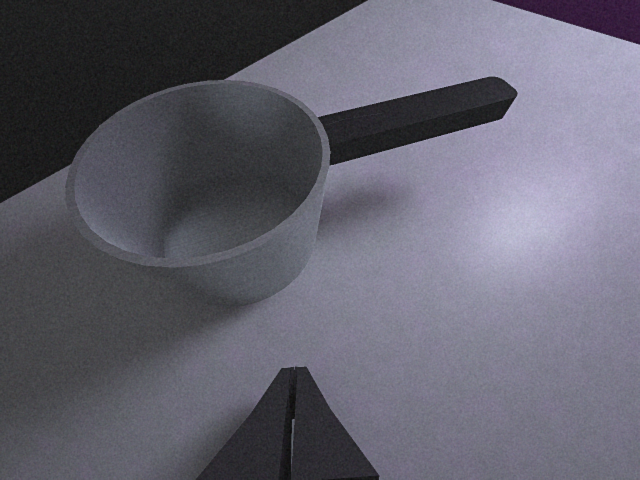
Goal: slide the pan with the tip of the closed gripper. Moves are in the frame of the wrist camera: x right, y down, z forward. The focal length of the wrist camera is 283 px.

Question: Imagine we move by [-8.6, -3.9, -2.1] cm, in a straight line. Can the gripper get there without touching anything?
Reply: Yes

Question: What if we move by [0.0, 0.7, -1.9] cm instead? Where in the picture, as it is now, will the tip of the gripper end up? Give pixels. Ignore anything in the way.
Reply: [291, 418]
